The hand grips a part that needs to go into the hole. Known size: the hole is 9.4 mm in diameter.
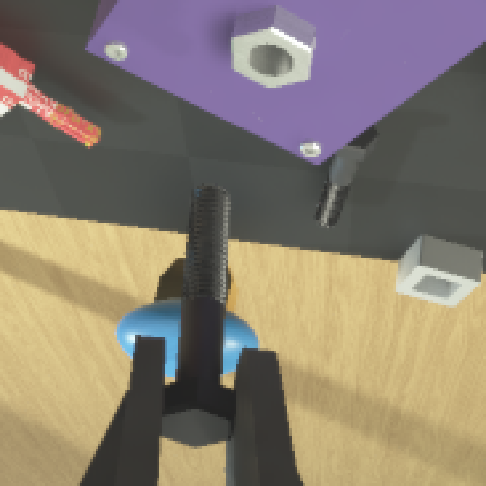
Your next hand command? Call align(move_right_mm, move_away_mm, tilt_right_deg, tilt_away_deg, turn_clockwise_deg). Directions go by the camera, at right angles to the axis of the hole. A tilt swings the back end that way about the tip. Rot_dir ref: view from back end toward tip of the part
align(5.4, -7.5, -7, 13, 0)
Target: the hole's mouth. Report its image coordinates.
[270, 60]
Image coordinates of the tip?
[210, 197]
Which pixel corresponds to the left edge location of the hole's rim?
[247, 55]
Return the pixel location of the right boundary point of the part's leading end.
[230, 200]
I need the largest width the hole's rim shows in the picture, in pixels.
48 px
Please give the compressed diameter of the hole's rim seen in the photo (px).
31 px
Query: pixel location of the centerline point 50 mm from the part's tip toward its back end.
[195, 423]
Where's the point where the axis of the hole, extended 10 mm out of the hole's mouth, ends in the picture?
[261, 101]
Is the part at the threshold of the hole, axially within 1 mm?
no
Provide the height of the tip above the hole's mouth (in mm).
29.0 mm
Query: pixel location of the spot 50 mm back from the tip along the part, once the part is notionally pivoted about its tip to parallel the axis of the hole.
[152, 444]
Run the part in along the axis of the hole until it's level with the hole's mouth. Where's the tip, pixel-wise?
[238, 78]
